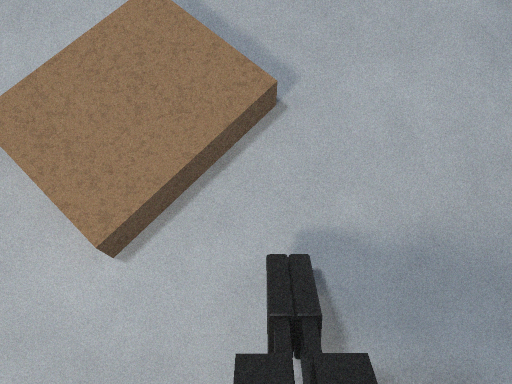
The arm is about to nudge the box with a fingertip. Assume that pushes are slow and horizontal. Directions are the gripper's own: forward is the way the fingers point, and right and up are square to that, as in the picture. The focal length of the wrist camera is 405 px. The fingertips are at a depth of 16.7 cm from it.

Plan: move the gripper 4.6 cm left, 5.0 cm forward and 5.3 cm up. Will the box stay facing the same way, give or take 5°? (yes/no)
no

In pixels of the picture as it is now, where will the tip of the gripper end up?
(185, 121)

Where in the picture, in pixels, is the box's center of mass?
(133, 110)

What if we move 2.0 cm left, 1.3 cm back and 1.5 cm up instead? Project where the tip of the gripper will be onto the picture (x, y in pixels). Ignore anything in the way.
(235, 259)
